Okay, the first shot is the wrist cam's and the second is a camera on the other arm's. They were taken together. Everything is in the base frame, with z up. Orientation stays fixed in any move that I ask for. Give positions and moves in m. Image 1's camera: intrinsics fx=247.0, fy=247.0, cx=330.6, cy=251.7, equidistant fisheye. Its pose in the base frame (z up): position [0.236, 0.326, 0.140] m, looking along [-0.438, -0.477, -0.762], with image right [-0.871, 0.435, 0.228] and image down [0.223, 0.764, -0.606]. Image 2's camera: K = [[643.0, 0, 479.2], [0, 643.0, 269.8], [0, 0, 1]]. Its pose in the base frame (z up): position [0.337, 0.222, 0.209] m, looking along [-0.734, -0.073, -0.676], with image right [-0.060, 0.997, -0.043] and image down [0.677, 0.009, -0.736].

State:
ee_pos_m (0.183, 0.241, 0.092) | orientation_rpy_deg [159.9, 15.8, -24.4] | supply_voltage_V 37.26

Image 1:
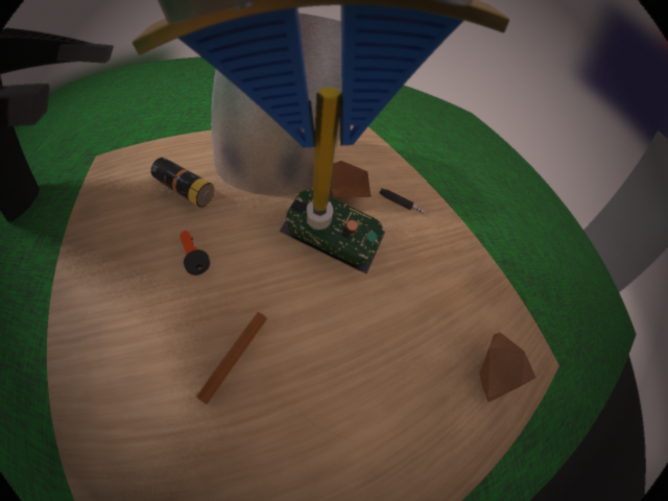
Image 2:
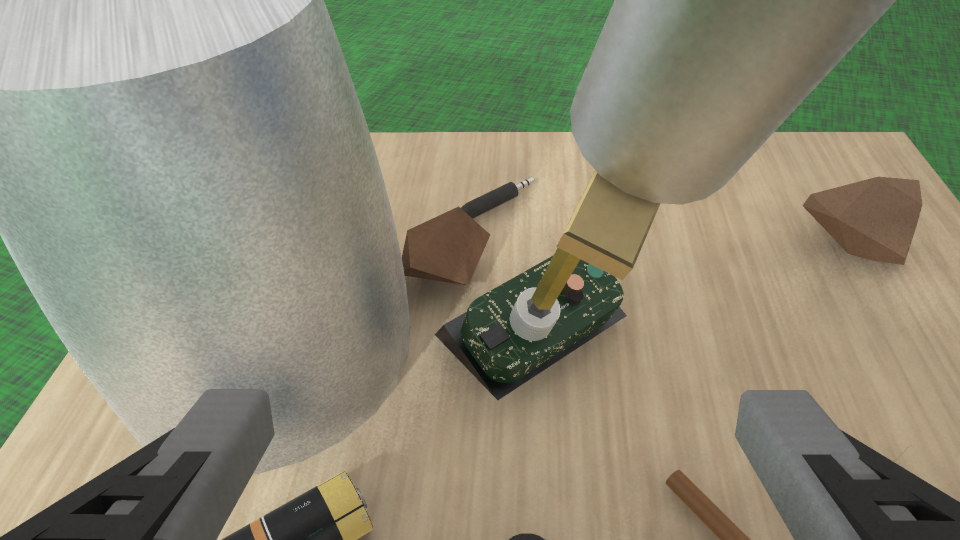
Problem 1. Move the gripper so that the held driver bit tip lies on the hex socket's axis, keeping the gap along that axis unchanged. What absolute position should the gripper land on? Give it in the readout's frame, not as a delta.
(0.183, 0.241, 0.092)
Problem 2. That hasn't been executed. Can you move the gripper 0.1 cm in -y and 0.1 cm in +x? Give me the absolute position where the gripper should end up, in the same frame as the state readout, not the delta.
(0.184, 0.240, 0.092)
